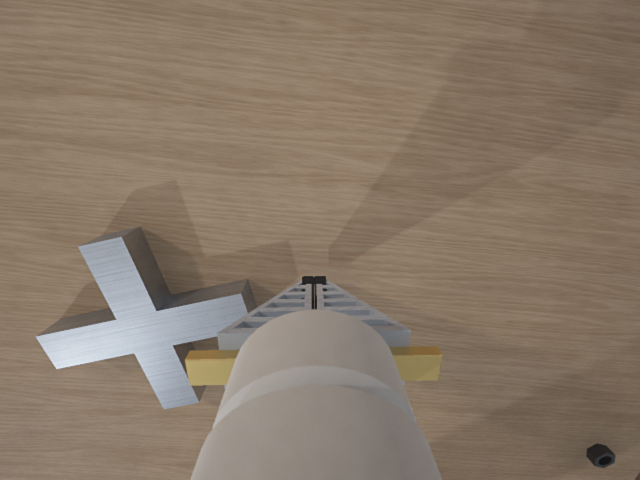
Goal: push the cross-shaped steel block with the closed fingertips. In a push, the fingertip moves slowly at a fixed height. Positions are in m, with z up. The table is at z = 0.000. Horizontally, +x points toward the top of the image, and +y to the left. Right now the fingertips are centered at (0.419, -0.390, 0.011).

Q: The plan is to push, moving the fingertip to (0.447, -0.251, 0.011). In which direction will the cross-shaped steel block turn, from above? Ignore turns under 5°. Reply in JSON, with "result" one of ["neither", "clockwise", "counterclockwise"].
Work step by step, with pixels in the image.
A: The push goes from (314, 284) to (71, 243).
In the image, it goes mostly left.
The center of mass is at (153, 323).
The push's line passes above the center of mass.
Pushing left, above the center of mass, turns it counterclockwise.
Answer: {"result": "counterclockwise"}
